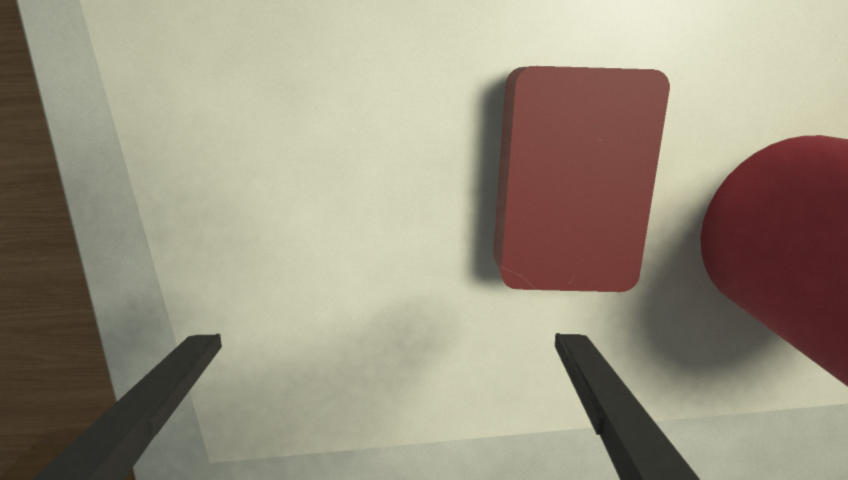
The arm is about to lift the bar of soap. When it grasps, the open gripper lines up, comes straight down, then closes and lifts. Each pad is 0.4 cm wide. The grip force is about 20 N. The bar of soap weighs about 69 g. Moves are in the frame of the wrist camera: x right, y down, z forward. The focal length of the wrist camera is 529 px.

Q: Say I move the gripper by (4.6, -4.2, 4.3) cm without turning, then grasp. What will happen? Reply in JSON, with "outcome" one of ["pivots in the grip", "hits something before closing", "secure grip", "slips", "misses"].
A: {"outcome": "secure grip"}

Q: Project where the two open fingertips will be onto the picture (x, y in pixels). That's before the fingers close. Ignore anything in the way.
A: (399, 196) and (656, 195)

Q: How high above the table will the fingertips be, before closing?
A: 1.9 cm

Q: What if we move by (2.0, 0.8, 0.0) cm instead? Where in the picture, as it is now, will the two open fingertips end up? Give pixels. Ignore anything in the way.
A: (294, 367) and (627, 367)

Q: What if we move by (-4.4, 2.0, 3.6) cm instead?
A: (132, 377) and (398, 377)

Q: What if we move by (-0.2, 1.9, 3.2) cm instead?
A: (254, 379) and (525, 379)

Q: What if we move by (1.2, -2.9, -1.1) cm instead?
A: (253, 231) and (613, 230)

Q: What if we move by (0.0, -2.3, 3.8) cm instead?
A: (264, 250) and (527, 250)

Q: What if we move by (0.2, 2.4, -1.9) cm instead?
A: (198, 455) and (580, 455)

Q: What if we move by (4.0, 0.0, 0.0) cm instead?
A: (369, 340) and (702, 339)
